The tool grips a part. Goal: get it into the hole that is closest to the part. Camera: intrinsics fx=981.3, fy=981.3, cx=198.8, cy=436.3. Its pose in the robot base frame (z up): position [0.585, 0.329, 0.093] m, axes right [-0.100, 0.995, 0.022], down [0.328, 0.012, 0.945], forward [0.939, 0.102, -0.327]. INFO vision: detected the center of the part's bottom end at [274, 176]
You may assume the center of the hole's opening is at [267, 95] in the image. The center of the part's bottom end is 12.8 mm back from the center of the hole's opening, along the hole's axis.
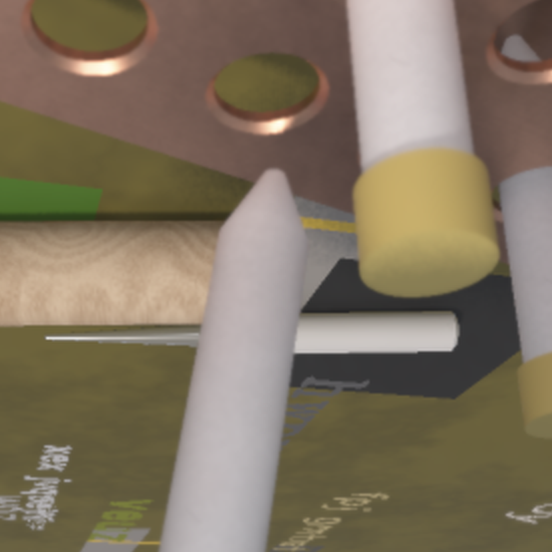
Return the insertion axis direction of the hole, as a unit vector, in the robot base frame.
[0.00, 0.00, -1.00]
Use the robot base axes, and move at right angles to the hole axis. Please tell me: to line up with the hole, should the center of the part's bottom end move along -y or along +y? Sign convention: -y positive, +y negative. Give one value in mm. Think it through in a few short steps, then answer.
Move right ≈ -0.4 mm, along [-0.20, 0.98, 0.00]
Move to the far side ≈ 1.4 mm, along [0.98, 0.20, 0.00]
y: -0.4 × 0.98 + 1.4 × 0.2 = -0.1 mm
Final answer: 0.1
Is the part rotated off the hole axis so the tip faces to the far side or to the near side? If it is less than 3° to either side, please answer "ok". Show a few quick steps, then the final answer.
If it were straight, the part would be seen about 56° from end-on
It's seen about 52° from end-on
Its back end leans 56 - 52 = 4° to the near side, so its tip points to the far side
Final answer: Far side
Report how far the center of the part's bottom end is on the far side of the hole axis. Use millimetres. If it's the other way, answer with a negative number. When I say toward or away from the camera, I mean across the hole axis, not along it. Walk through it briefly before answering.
Tip at [274, 176], hole at [267, 95]
Gap along the axis ≈ 12.8 mm
Pushed straight in, it lands at [269, 87]
Its miss has a component of 7.6 px to the near side
Scale that way ≈ 5.26 px/mm
Offset = 7.6 / 5.26 = 1.4 mm
Final answer: -1.4
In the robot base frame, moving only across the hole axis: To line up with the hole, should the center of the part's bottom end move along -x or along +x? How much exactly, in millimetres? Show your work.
Move right ≈ -0.4 mm, along [-0.20, 0.98, 0.00]
Move to the far side ≈ 1.4 mm, along [0.98, 0.20, 0.00]
x: -0.4 × -0.2 + 1.4 × 0.98 = 1.5 mm
Final answer: 1.5 mm +x
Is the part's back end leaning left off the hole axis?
Yes
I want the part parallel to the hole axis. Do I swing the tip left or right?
Left
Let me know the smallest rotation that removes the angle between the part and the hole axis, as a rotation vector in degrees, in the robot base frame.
[-11, 3, 0]
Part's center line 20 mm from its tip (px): [250, 320]
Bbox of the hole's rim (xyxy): [214, 58, 320, 128]
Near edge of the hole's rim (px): [265, 58]
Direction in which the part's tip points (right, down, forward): [0.16, -0.91, 0.39]
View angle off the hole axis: 52°
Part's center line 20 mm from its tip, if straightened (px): [283, 328]
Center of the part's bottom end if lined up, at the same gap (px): [271, 183]
